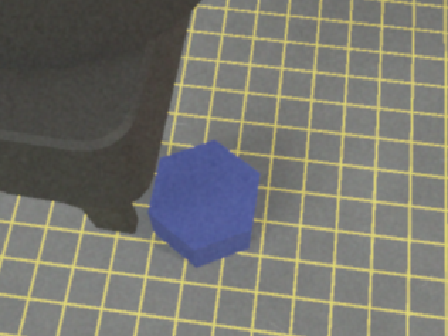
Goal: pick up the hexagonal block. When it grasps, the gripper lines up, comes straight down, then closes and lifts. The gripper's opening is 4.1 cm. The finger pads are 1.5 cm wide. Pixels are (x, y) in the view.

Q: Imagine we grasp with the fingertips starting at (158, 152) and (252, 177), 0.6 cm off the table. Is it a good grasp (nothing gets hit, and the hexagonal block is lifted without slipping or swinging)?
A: No
